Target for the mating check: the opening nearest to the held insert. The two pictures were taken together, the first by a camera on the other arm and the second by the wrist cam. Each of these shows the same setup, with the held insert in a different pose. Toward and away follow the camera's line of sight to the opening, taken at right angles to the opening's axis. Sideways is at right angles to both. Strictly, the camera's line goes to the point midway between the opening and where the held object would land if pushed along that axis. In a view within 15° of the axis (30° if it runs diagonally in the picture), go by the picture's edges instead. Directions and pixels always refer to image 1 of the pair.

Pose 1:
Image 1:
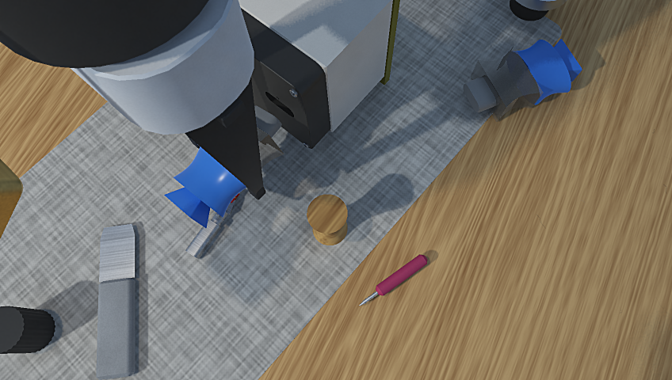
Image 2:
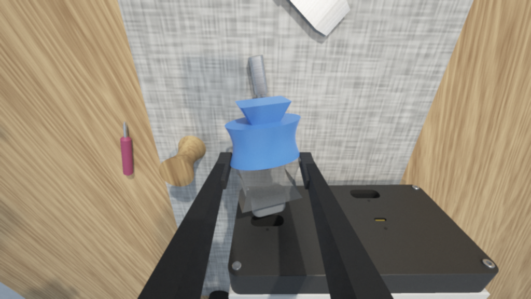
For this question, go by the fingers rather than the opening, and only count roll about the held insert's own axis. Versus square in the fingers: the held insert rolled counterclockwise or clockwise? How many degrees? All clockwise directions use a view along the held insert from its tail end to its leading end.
Counterclockwise, 17°

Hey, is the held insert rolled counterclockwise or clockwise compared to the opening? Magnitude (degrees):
Counterclockwise, 17°
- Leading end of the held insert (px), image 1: x=268, y=115
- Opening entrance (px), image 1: x=279, y=104
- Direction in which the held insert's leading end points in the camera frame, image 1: [0.61, -0.77, 0.17]

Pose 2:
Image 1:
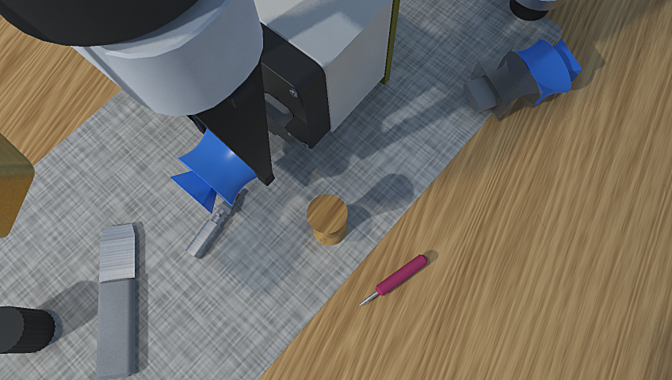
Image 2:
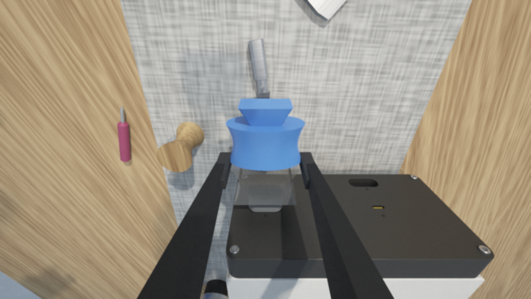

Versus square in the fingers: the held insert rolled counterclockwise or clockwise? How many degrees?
0°

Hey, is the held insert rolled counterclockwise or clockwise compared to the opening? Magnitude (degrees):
0°
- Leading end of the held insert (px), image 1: x=279, y=104
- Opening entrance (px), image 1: x=279, y=104
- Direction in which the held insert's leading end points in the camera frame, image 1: [0.64, -0.73, 0.22]
